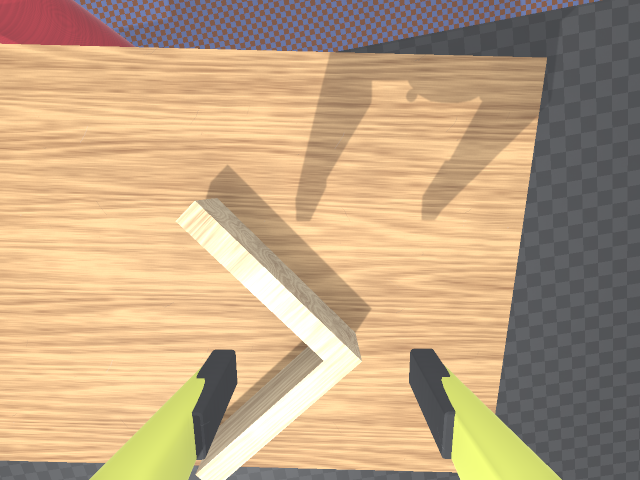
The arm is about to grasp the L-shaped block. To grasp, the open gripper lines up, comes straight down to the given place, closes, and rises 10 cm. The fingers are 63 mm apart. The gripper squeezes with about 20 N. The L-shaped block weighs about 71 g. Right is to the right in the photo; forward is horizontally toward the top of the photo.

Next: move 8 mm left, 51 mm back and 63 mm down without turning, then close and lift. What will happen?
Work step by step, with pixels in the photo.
Open fingertips: (256, 382) and (361, 382)
Their height above the table: 25 mm
Way in: clear.
The fingers overlap it by 8 mm from their tips.
Width at the pads: 34 mm
Once gripped, the pads press on it head-on.
Weight: about 71 g
Center of mass: (274, 344), 29 mm horizontally from the middle of where it's gripped
The pads can hold that.
Answer: It's held firmly, and lifts cleanly.

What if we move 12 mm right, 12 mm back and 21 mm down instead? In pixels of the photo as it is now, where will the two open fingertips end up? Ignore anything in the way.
(278, 363) and (421, 362)

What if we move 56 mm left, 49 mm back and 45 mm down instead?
(161, 398) and (277, 398)
